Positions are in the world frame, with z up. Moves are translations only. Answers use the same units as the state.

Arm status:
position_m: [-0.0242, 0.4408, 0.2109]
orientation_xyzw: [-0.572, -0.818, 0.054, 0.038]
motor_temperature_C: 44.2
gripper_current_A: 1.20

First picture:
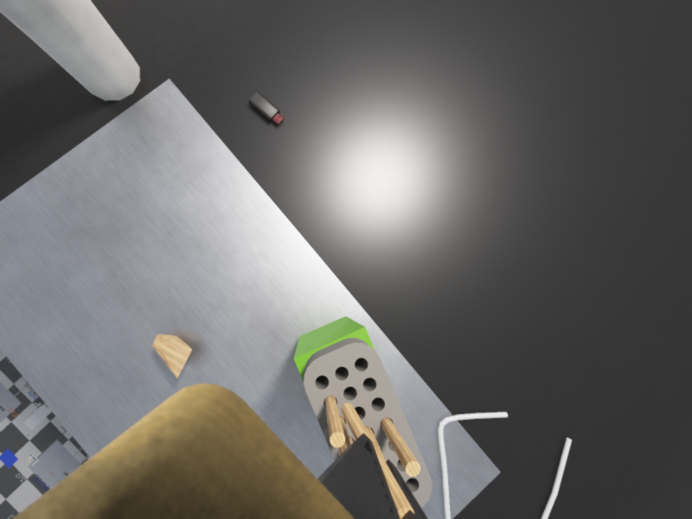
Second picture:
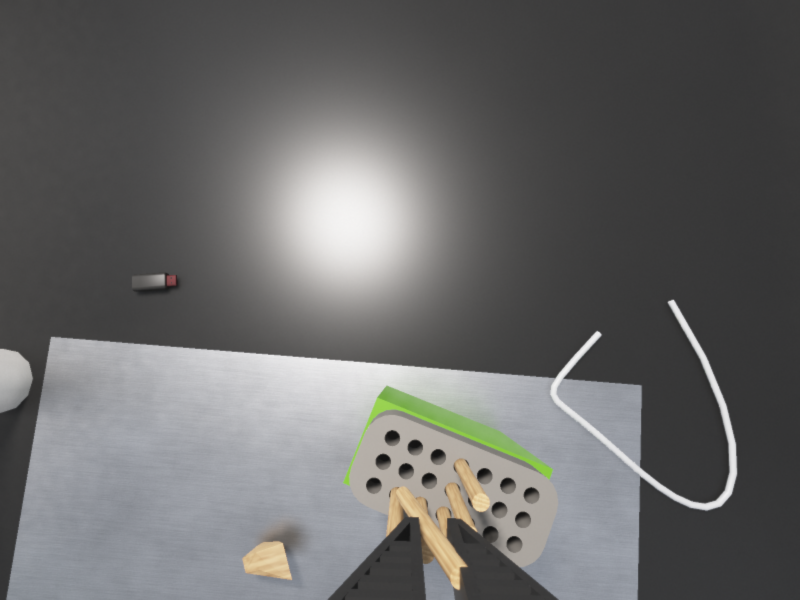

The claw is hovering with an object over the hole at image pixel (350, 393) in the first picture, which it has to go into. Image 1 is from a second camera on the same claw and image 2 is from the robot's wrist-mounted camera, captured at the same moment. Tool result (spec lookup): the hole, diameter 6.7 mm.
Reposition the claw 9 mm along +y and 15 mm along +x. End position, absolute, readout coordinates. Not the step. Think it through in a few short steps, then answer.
Now at [-0.0242, 0.4408, 0.2109]
Move by [0.0150, 0.0090, 0.0000]
x: -0.0242 + 0.0150 = -0.0092
y: 0.4408 + 0.0090 = 0.4498
z: 0.2109 + 0.0000 = 0.2109
Final answer: [-0.0092, 0.4498, 0.2109]
